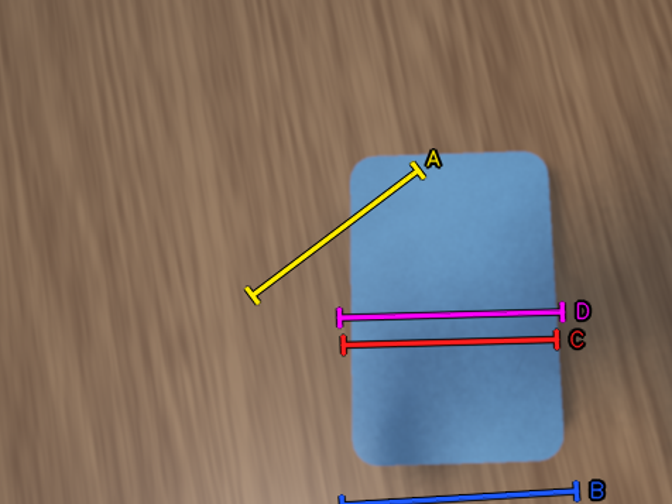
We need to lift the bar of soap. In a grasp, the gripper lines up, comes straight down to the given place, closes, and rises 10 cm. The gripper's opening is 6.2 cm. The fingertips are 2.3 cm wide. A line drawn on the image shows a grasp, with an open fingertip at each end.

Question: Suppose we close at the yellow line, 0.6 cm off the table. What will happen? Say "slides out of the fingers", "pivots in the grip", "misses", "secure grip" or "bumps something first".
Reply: bumps something first
